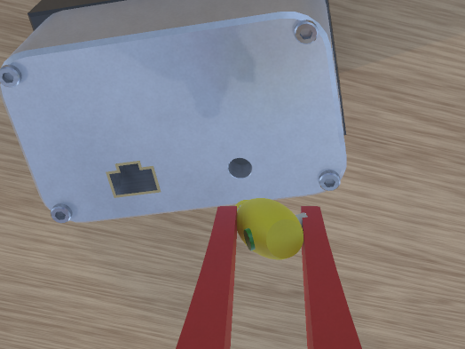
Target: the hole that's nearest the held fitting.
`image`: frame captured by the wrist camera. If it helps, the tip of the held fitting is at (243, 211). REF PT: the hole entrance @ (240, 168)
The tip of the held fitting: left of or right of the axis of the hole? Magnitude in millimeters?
2.4 mm right

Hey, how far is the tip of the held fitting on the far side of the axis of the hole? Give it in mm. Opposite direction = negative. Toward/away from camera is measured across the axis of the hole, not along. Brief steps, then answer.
Tip at (243, 211), hole at (240, 168)
Gap along the axis ≈ 29.4 mm
Pushed straight in, it lands at (251, 147)
Its miss has a component of 22.6 px towards the camera
Scale that way ≈ 3.14 px/mm
Offset = 22.6 / 3.14 = 7.2 mm
So: -7.2

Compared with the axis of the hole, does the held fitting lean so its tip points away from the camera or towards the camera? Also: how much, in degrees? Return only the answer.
28° away

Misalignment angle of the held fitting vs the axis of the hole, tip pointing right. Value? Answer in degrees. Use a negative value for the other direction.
-16

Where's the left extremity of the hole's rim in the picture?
(228, 167)

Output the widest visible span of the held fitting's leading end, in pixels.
20

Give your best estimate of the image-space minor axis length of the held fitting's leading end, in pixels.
18

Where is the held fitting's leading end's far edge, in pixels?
(243, 221)

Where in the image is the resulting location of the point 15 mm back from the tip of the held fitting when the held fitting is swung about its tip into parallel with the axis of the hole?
(238, 253)

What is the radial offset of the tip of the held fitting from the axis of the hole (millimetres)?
7.6

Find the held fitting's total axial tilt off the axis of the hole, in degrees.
32
